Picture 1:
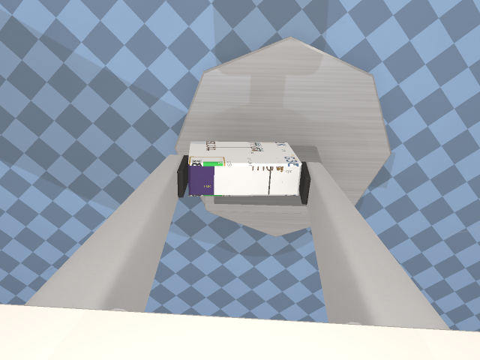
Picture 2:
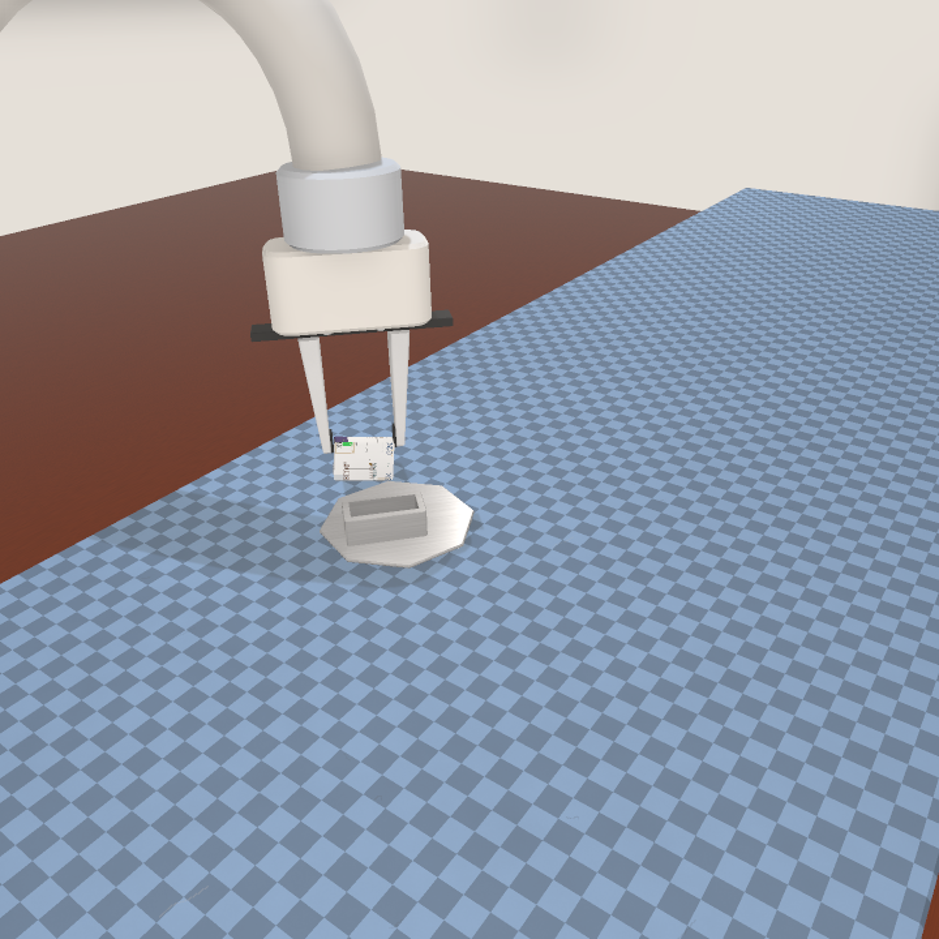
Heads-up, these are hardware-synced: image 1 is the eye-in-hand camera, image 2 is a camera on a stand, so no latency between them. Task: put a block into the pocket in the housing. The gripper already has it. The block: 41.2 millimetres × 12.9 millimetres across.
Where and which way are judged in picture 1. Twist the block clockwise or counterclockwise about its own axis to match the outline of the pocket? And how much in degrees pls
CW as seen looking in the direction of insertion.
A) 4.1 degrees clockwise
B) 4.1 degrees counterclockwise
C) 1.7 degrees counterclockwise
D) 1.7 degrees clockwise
C
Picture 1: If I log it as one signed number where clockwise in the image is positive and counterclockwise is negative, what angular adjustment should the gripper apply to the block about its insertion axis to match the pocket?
-1.7°
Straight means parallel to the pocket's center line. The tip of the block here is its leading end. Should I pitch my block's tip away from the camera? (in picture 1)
No.
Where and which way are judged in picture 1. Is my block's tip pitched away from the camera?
Yes.
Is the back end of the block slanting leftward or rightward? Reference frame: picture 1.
It slants rightward.
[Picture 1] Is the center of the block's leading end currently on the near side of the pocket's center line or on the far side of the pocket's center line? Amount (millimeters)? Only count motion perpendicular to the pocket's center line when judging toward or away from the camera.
23.1 mm to the near side
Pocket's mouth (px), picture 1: (262, 188)
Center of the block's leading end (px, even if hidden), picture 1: (238, 155)
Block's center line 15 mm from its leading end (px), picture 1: (241, 167)
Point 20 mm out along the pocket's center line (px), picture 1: (262, 212)
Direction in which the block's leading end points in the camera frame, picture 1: [-0.09, -0.38, 0.92]
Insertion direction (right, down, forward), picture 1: [0.03, -0.49, 0.87]
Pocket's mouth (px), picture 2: (383, 505)
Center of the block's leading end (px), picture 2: (362, 477)
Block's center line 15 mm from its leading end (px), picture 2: (363, 457)
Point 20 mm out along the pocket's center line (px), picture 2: (381, 480)
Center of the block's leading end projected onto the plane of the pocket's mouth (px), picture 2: (364, 490)
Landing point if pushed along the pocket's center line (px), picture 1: (239, 145)
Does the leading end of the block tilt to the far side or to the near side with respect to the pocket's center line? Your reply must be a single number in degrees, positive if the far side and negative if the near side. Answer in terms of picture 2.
-7.8
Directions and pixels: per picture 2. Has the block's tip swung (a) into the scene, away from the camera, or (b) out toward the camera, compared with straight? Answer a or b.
b
